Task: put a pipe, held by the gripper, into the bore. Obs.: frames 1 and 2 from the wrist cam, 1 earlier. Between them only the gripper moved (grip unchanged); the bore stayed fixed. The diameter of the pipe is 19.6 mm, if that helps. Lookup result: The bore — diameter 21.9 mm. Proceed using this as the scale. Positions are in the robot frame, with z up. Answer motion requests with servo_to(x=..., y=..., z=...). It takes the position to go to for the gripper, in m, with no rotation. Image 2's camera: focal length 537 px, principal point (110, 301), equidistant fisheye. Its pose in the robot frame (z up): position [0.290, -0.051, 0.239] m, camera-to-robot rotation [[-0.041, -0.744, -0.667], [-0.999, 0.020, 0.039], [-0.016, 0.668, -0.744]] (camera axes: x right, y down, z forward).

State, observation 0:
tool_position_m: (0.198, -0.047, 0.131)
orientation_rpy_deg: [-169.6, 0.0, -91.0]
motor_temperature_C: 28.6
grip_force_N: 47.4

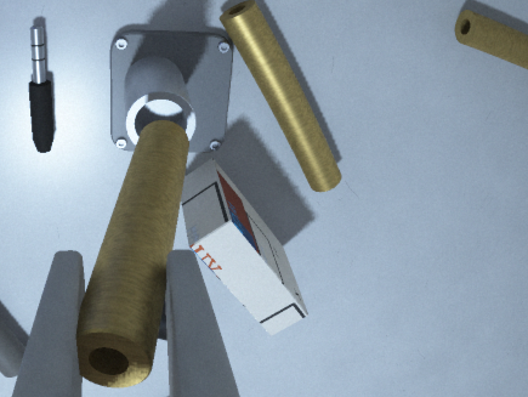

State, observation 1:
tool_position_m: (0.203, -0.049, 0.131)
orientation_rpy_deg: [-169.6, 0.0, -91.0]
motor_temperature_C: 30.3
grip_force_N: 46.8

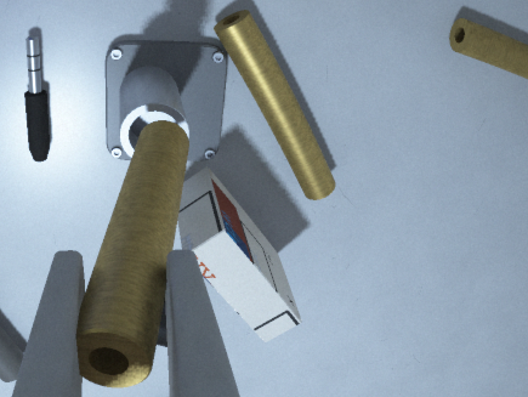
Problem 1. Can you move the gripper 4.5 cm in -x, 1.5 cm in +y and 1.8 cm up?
servo_to(x=0.158, y=-0.034, z=0.149)

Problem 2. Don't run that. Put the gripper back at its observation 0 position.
servo_to(x=0.198, y=-0.047, z=0.131)
